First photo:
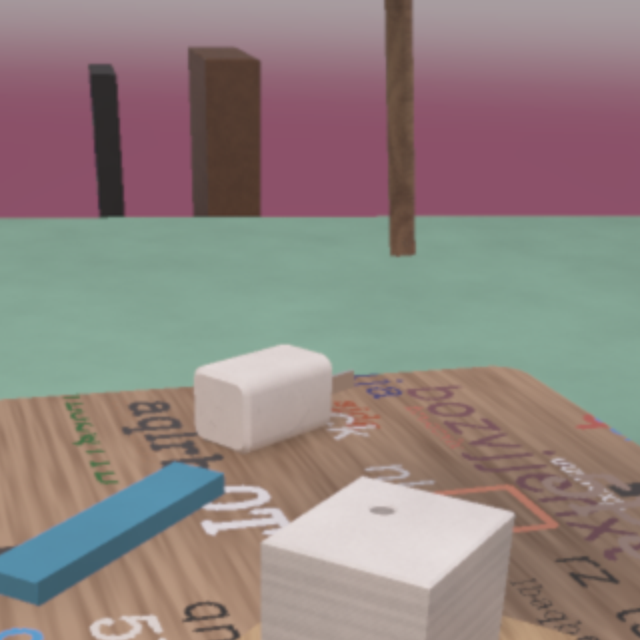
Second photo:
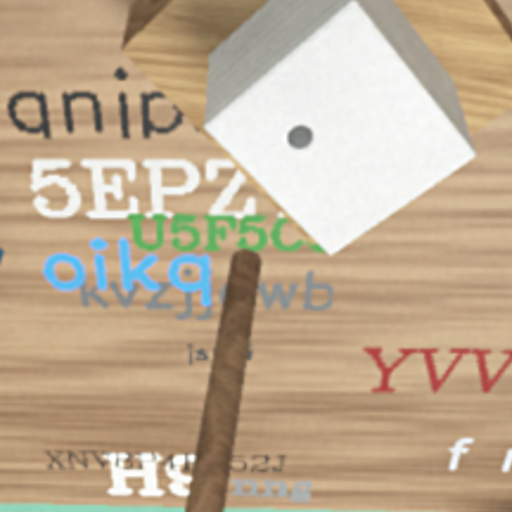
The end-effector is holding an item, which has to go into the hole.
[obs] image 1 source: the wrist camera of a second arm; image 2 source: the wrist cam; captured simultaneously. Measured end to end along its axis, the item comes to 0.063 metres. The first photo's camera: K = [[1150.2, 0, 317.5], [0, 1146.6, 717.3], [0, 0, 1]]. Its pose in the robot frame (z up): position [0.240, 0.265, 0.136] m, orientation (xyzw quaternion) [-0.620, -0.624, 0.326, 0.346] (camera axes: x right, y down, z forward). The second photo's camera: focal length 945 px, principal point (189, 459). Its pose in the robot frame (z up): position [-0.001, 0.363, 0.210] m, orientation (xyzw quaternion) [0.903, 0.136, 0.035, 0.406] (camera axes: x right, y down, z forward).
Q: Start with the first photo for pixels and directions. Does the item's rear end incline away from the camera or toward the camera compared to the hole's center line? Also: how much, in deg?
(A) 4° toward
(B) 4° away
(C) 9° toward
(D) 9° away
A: B
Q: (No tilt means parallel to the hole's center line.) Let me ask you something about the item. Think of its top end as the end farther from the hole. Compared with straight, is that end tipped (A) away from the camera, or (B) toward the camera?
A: A
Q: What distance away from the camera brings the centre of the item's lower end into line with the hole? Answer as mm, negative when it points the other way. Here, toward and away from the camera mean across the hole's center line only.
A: -10.6
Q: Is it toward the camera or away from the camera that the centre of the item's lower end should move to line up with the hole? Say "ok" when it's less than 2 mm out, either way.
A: Toward
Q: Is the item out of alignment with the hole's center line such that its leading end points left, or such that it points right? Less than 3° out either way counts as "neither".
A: Right
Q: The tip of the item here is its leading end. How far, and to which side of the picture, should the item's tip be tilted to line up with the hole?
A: 5° to the left
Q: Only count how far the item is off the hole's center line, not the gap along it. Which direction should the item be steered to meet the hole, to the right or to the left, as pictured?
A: It should be steered to the left.
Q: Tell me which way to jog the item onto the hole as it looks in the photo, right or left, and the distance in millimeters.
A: Left, 0.7 millimeters
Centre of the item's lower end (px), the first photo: (402, 254)
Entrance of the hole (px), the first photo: (382, 509)
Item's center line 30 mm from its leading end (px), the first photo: (399, 60)
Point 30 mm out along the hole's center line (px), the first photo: (392, 349)
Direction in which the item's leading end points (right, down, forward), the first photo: [0.05, 0.88, 0.48]
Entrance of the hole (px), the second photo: (300, 138)
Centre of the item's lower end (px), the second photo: (246, 261)
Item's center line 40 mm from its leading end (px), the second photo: (211, 471)
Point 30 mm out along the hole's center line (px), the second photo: (306, 234)
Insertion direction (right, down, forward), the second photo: [0.05, -0.74, 0.67]
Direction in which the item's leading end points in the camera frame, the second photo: [0.14, -0.77, 0.62]
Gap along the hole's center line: 43.7 mm
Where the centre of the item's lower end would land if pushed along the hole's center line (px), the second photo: (247, 114)
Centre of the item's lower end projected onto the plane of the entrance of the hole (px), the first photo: (387, 488)
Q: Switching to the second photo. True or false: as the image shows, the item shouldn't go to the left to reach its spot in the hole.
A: True
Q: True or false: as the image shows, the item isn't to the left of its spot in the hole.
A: False
